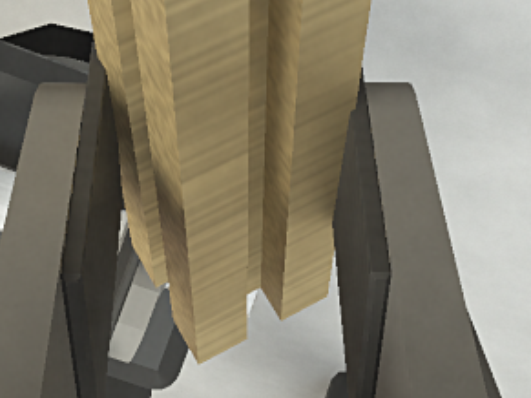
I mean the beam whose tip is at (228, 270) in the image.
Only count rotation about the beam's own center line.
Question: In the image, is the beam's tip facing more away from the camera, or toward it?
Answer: away

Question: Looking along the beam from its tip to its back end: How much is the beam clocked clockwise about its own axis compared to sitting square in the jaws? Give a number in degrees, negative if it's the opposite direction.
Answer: 28

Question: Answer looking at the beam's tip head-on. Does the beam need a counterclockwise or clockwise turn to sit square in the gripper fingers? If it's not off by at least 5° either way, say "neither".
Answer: counterclockwise

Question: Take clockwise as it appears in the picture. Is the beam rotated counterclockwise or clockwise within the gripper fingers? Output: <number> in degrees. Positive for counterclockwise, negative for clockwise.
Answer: 28

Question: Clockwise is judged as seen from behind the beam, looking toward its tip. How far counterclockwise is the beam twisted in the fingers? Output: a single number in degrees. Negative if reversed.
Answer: 28
